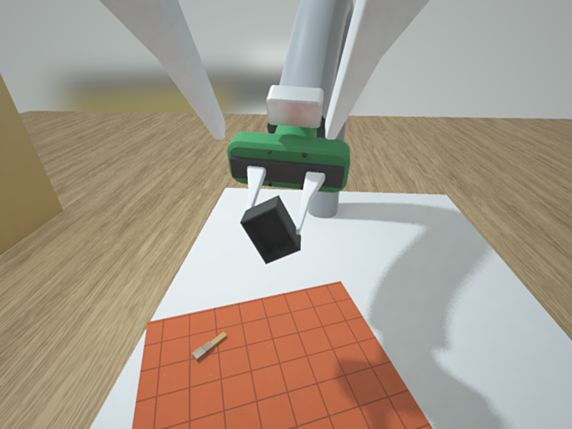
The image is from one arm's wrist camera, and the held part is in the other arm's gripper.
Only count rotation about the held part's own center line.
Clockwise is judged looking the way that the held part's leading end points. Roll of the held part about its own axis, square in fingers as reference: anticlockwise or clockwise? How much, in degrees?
30.4° clockwise
